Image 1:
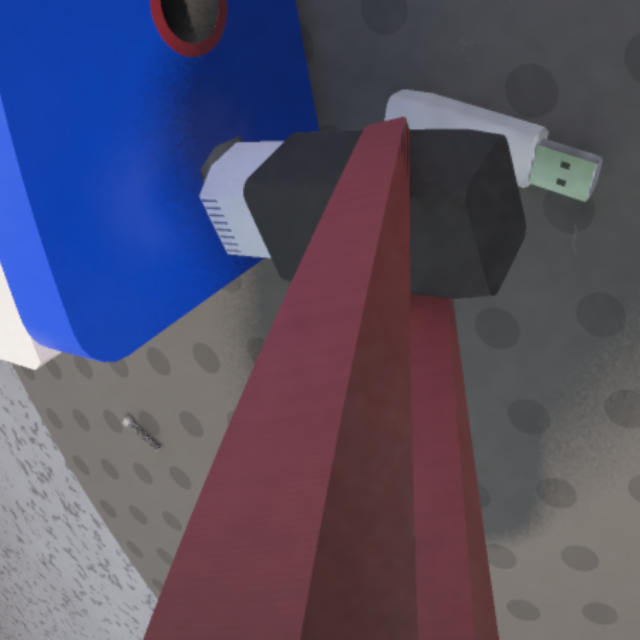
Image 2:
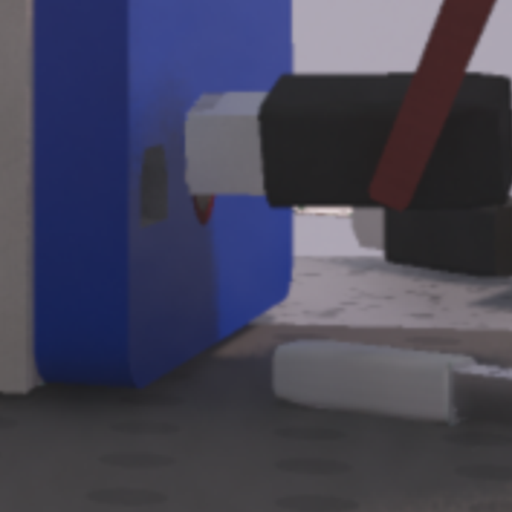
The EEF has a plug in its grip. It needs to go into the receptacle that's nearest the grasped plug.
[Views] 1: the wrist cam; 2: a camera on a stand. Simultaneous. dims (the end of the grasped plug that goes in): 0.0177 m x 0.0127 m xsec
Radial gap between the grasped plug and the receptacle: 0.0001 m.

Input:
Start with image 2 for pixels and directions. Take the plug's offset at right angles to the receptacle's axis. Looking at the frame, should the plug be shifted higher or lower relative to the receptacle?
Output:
Lower

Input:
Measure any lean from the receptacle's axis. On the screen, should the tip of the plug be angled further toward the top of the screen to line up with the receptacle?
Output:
Yes

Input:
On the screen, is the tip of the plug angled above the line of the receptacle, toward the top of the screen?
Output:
No
